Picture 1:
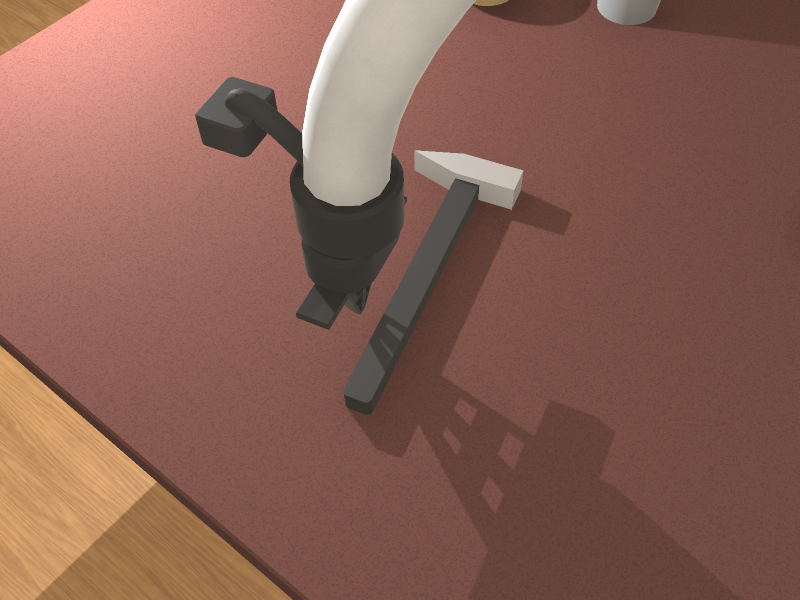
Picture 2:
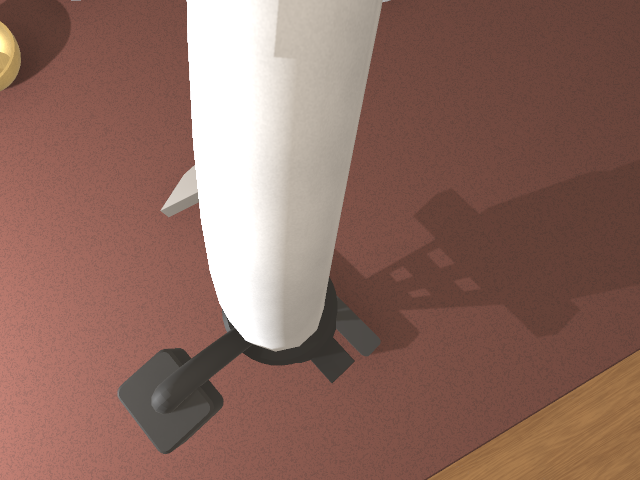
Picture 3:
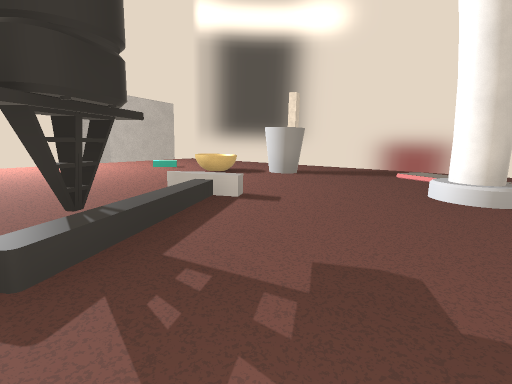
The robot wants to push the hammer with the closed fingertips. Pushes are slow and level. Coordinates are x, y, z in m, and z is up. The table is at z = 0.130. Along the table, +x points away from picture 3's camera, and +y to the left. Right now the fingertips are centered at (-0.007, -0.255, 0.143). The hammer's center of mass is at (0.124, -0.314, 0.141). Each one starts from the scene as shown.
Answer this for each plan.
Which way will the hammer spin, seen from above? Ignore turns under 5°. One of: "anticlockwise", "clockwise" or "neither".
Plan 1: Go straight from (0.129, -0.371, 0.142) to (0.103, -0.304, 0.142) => clockwise
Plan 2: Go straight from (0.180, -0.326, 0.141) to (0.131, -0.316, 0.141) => neither
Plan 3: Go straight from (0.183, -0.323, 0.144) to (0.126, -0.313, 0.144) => neither
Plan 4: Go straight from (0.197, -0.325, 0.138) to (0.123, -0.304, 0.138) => anticlockwise
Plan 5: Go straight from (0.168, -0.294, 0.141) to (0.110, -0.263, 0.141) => anticlockwise
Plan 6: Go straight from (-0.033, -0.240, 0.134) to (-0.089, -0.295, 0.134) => anticlockwise
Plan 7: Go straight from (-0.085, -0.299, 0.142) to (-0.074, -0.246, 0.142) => clockwise
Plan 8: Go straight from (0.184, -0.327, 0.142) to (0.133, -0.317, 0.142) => neither
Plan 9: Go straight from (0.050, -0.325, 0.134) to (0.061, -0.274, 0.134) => clockwise
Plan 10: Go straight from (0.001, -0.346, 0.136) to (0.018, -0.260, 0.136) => clockwise
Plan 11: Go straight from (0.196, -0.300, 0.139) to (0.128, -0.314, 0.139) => neither
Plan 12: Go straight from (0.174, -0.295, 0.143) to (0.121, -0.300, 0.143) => anticlockwise
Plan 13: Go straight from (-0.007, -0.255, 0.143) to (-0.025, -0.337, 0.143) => anticlockwise
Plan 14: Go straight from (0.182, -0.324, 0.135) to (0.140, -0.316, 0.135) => neither
